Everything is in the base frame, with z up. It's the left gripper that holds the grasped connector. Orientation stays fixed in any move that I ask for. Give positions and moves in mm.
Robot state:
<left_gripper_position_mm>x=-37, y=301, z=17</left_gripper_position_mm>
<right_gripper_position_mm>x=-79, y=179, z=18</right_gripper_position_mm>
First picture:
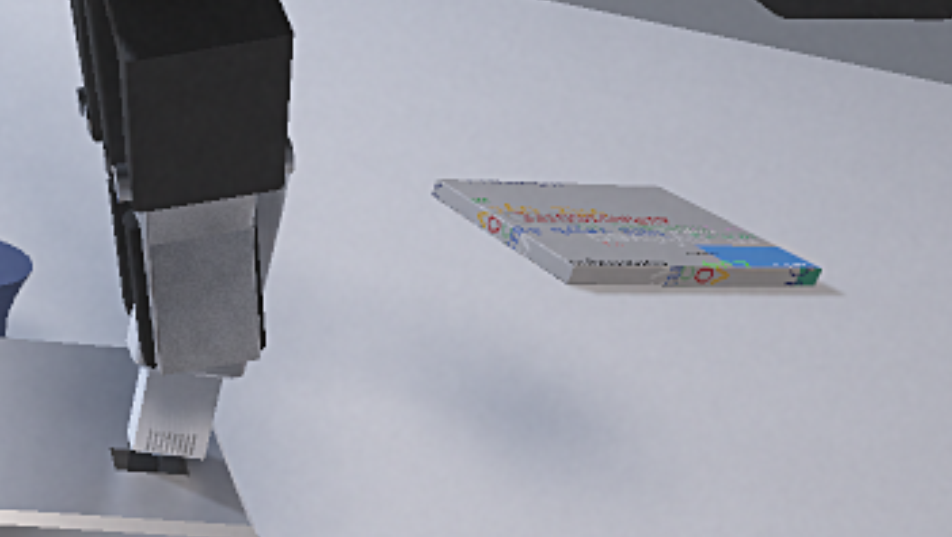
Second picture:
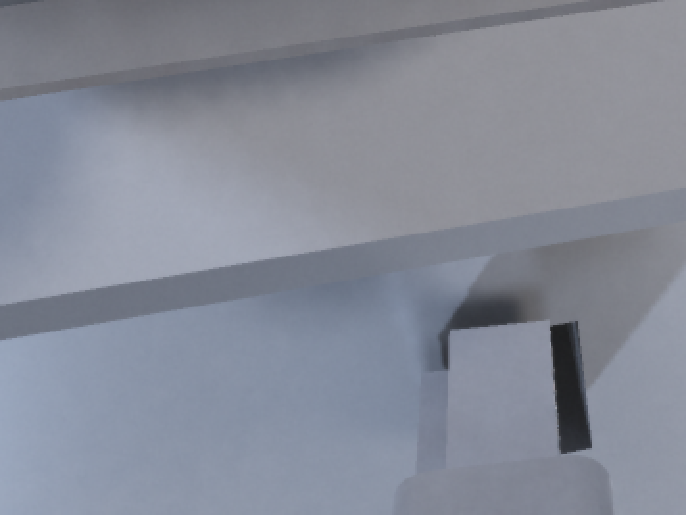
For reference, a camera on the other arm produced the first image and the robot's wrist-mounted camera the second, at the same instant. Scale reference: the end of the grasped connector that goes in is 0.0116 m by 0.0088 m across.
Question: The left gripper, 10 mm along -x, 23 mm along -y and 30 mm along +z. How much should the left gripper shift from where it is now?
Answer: x=-10, y=-23, z=30

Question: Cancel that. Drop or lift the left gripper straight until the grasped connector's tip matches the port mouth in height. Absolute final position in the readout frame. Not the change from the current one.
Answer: x=-37, y=301, z=15
